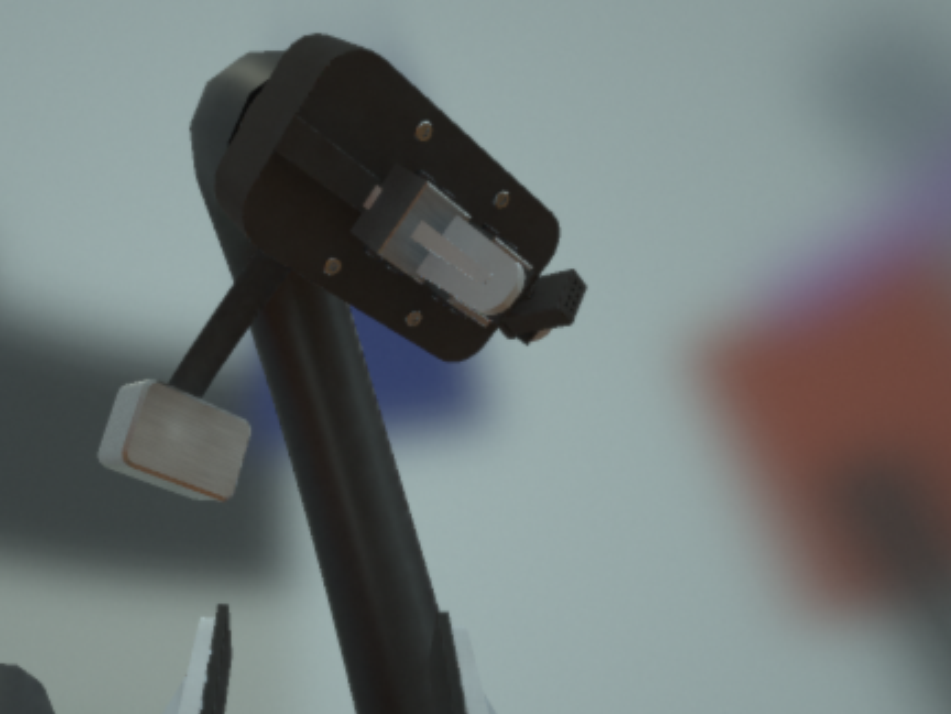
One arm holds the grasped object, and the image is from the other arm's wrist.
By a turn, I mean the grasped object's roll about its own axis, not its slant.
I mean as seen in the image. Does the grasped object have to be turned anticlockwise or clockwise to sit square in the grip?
anticlockwise
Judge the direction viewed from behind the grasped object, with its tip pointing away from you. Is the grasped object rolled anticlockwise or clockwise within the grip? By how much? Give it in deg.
anticlockwise, 14 degrees
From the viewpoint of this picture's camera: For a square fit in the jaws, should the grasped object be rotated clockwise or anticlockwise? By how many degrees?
anticlockwise, 14 degrees
